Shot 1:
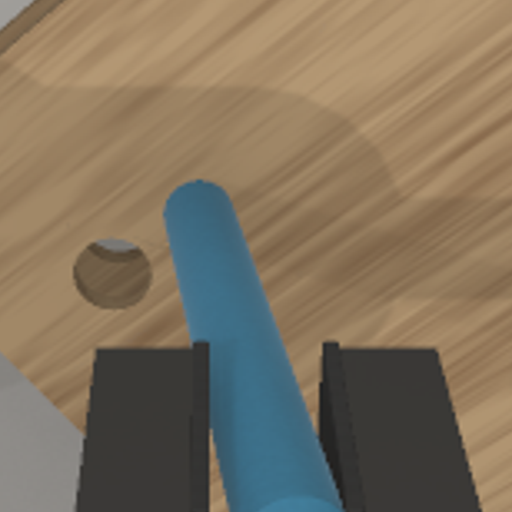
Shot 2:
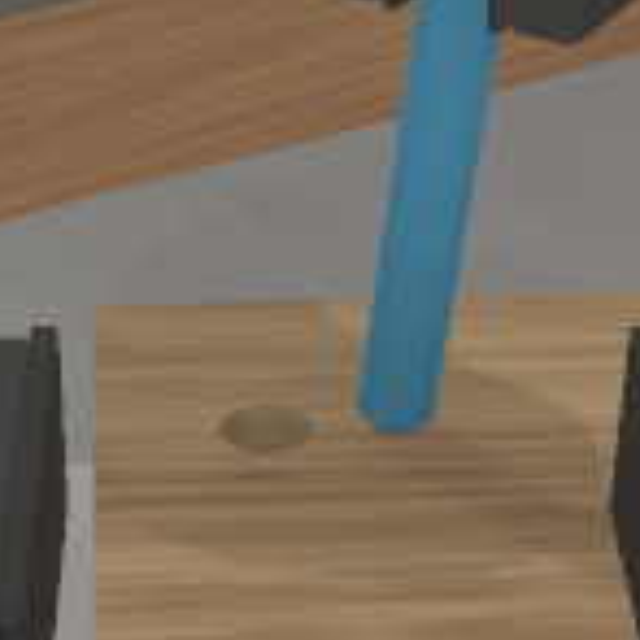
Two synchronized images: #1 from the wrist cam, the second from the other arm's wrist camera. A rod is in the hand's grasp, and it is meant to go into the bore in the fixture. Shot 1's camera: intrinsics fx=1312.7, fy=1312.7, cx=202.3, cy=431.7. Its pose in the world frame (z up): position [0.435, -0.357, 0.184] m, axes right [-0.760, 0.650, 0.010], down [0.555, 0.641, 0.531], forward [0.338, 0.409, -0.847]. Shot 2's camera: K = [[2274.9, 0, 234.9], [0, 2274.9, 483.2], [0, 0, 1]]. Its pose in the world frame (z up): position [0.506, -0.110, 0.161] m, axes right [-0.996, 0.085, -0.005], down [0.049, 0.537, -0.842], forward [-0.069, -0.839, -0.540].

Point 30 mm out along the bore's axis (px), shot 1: (98, 400)
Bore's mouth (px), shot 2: (265, 428)
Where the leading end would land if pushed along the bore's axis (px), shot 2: (393, 423)

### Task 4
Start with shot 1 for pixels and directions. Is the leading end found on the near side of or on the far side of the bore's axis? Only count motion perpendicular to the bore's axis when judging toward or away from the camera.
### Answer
Near side
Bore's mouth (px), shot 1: (112, 274)
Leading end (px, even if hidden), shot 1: (197, 209)
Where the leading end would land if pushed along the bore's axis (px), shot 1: (197, 208)
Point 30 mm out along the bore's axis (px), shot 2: (266, 164)
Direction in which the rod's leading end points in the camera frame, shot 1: [-0.10, -0.48, 0.87]
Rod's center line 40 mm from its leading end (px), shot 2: (451, 62)

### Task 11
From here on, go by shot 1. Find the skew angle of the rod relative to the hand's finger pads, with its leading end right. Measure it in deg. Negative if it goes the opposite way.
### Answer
-6
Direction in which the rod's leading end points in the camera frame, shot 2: [-0.10, 0.83, 0.55]
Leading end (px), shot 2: (393, 420)

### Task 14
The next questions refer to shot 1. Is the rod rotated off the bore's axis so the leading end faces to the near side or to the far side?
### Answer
Far side
